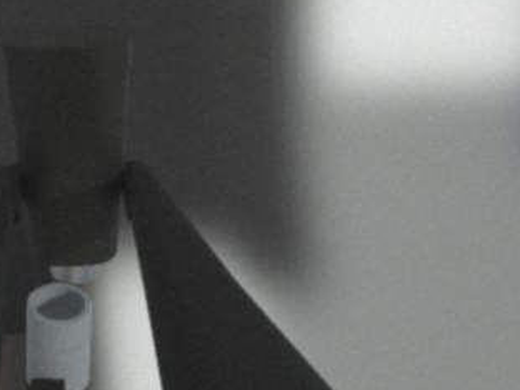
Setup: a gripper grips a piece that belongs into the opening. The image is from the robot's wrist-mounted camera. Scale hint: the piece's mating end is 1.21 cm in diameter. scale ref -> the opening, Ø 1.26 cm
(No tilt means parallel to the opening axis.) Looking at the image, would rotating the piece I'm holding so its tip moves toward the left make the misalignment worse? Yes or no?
No

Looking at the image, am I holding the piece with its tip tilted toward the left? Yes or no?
No

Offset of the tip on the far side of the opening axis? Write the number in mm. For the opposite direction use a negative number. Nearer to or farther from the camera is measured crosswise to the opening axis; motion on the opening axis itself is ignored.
3.6

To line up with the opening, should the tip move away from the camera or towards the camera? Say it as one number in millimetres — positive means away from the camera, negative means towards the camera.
-3.6

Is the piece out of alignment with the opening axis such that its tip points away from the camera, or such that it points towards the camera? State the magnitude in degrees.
towards, 1 deg

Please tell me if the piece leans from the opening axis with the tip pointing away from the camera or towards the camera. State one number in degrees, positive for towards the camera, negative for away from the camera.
1
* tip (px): (74, 269)
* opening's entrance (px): (59, 302)
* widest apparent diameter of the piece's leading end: 47 px
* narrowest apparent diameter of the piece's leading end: 27 px
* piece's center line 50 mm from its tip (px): (67, 75)
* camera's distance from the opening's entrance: 17.6 cm
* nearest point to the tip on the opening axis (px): (59, 278)
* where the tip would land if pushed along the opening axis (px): (73, 293)
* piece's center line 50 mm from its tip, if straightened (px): (80, 76)
